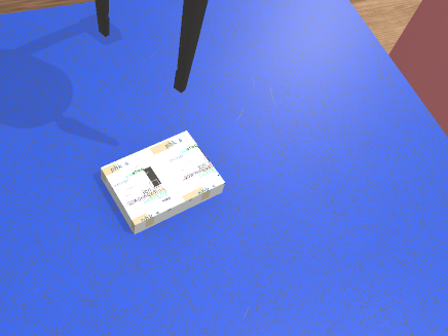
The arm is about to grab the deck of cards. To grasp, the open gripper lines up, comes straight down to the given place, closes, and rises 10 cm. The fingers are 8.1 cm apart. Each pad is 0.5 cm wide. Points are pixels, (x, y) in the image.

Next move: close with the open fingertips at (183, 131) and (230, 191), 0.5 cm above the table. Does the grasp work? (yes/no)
no
